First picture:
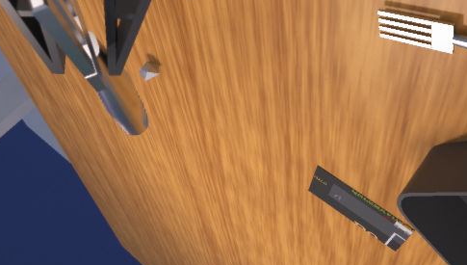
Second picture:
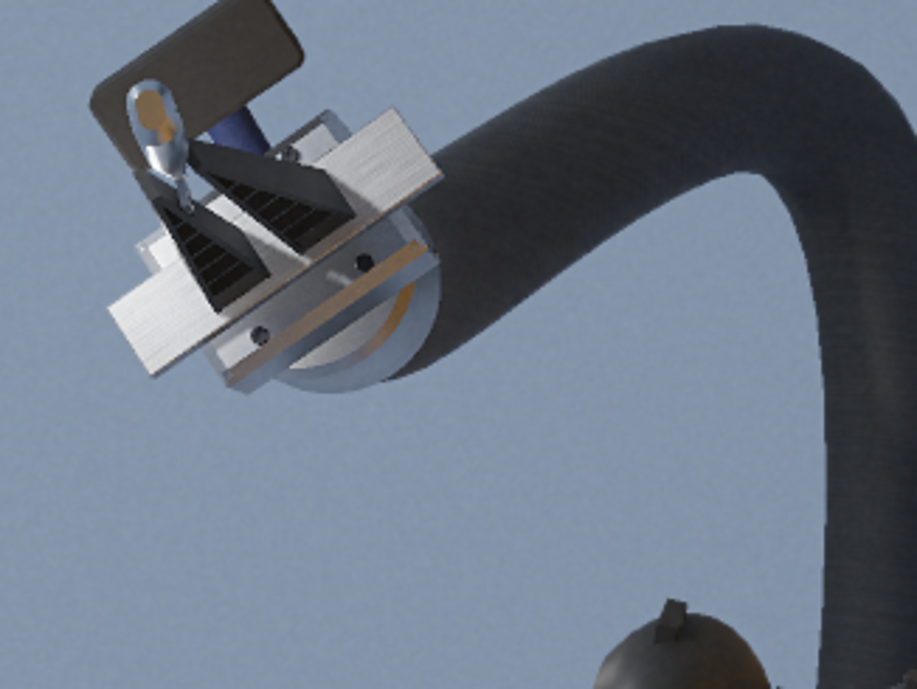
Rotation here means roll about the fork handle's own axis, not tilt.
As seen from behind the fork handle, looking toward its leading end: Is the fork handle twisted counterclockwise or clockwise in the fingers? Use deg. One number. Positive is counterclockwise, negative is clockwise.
21

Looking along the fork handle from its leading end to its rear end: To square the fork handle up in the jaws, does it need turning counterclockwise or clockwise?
Counterclockwise

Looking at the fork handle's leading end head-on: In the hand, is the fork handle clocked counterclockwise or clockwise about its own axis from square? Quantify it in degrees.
Clockwise, 21°

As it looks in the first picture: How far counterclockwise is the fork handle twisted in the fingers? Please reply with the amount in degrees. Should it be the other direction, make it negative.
21
